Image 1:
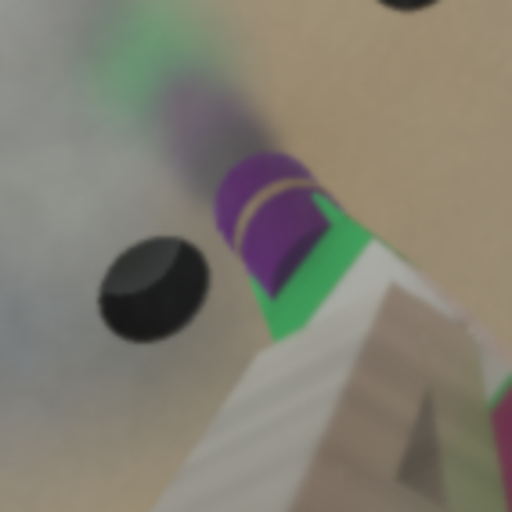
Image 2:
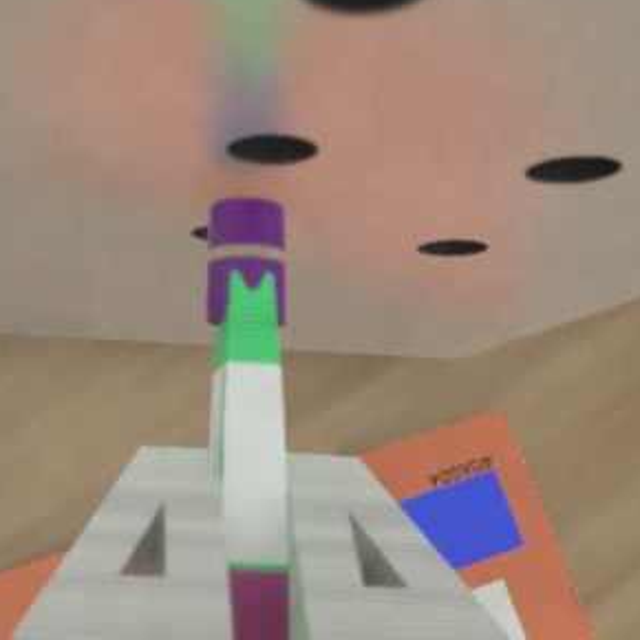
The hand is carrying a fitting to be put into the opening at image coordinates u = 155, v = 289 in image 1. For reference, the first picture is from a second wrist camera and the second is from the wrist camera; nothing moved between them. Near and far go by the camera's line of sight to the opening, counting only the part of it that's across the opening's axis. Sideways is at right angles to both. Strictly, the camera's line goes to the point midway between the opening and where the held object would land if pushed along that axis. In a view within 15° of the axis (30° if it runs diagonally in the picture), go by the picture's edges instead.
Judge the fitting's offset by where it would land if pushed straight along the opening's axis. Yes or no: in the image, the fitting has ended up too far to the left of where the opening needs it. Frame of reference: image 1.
No

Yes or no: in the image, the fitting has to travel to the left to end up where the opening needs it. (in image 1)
Yes

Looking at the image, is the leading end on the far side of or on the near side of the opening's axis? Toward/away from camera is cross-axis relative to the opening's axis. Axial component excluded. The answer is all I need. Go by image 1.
near side

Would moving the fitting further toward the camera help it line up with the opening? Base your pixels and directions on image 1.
No

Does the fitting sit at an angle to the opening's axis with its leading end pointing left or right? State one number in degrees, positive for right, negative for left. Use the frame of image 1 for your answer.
0.0
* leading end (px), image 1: (262, 198)
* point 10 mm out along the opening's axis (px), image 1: (219, 399)
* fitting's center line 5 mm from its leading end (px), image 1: (299, 245)
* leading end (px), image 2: (246, 207)
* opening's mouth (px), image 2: (272, 150)
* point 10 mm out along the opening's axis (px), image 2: (272, 301)
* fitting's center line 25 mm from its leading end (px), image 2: (243, 591)
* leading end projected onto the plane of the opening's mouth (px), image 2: (247, 183)
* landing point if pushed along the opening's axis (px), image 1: (249, 182)

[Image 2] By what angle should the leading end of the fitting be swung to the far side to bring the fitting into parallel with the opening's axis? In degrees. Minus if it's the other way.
0.0
